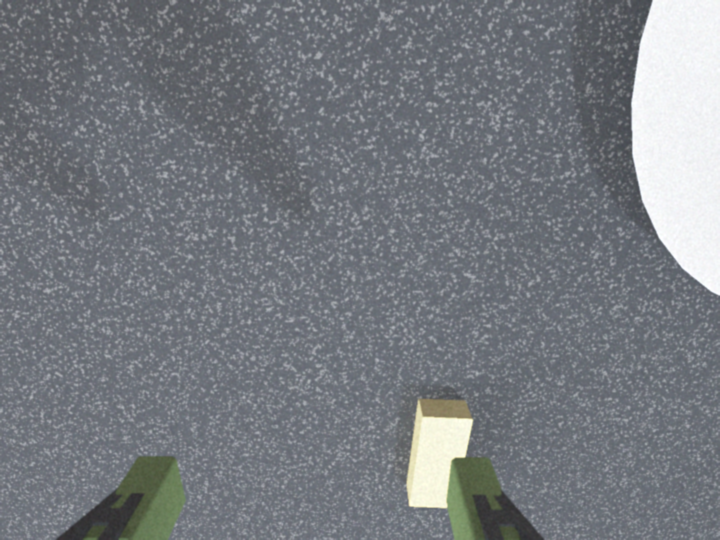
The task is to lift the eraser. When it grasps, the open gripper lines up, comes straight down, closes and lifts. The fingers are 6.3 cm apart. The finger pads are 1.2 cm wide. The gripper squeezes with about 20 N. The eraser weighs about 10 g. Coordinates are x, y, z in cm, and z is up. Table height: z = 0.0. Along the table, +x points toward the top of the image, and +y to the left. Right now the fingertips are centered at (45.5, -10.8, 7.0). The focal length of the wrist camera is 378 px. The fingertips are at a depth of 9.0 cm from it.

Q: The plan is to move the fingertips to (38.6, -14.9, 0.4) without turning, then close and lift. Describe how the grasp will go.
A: It's held firmly, and lifts cleanly.
